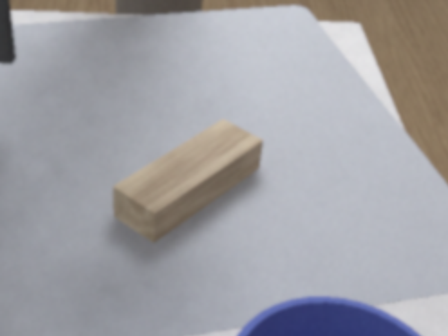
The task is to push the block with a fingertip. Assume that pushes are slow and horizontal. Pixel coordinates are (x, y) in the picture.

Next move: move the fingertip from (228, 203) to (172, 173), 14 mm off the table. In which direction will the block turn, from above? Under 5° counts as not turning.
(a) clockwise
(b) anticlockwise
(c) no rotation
a
